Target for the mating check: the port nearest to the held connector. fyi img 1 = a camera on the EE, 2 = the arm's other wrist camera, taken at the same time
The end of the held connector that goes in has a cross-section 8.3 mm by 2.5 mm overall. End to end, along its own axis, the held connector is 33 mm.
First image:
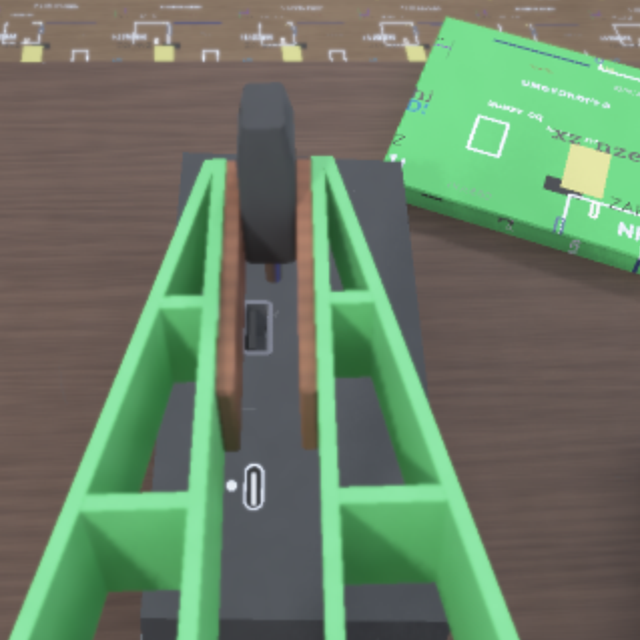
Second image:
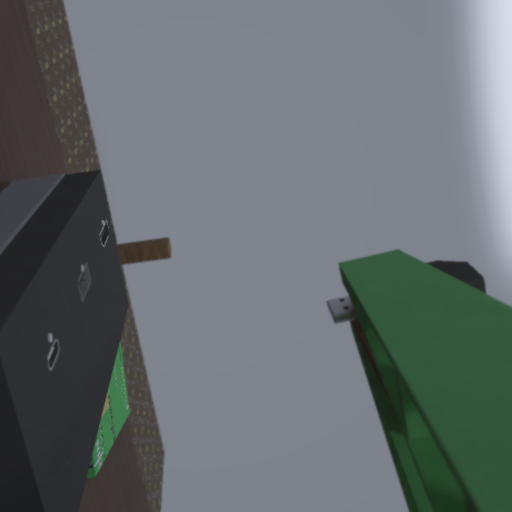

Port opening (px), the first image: [253, 486]
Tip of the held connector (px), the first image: [274, 262]
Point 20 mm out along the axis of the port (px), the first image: [258, 431]
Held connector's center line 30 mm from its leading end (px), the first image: [264, 119]
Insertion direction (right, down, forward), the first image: [-0.08, 0.72, 0.69]
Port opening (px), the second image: [53, 354]
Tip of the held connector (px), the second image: [330, 312]
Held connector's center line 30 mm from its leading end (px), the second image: [464, 282]
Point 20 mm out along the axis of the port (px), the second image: [140, 343]
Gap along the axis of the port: 63.1 mm
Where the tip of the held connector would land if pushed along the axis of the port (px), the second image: [57, 347]
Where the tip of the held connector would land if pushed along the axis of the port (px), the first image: [255, 470]
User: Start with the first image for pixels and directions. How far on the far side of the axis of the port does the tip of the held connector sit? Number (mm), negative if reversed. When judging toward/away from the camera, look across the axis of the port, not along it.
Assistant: 3.4
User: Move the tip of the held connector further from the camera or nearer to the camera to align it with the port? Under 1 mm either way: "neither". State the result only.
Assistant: Nearer
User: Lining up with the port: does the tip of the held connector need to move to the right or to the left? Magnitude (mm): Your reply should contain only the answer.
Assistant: Left, 0.1 mm
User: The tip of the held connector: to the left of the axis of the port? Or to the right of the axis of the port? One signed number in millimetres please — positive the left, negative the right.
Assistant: -0.1
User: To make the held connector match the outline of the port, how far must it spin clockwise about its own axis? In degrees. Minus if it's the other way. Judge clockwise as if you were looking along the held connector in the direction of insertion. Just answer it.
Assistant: 0.0
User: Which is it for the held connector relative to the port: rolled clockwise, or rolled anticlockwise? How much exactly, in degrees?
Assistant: 0.0°
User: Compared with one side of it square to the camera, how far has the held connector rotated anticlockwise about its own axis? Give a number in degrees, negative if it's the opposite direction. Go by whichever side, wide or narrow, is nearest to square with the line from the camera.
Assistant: -3.2
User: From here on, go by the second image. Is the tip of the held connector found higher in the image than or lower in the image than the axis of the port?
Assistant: Higher
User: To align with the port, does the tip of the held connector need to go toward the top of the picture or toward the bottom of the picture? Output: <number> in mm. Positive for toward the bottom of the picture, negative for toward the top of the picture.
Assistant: 1.4
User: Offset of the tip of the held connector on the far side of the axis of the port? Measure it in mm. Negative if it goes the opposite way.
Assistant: 3.1
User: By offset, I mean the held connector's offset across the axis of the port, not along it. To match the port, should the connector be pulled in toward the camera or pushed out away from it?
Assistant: Pulled in
